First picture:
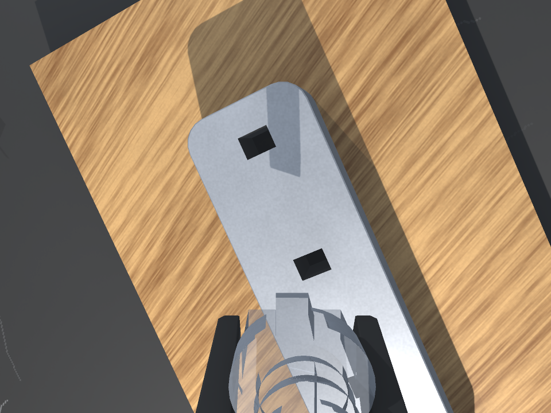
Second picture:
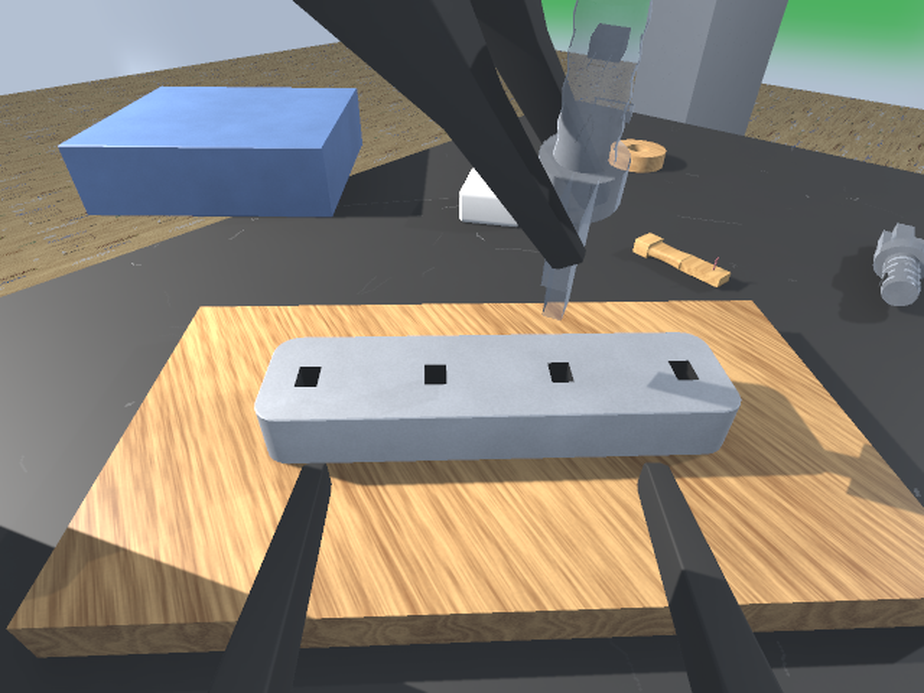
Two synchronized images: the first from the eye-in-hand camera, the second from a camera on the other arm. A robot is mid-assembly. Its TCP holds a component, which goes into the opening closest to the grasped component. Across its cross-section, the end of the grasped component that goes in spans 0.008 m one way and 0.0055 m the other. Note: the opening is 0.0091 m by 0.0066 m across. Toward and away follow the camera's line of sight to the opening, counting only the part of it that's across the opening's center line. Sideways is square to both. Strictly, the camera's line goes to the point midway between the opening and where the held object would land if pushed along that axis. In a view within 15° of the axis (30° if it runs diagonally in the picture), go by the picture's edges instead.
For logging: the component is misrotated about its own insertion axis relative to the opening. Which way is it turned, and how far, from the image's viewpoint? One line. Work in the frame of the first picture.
clockwise 25 degrees

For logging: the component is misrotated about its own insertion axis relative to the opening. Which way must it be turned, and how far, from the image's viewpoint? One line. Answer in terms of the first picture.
counterclockwise 25 degrees

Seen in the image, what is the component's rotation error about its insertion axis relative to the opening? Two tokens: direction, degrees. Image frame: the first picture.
clockwise 25

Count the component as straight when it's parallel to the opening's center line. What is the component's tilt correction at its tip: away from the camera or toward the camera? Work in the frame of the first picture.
The tip needs 8° toward the camera.

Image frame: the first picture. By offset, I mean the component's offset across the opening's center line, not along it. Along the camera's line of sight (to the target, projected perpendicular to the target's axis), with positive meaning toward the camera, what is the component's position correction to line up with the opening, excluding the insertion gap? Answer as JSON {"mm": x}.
{"mm": 5.3}

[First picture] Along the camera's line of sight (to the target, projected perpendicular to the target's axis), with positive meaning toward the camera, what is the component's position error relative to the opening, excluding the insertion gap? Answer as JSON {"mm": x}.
{"mm": -5.3}

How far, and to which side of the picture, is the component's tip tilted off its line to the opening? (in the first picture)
8° to the left
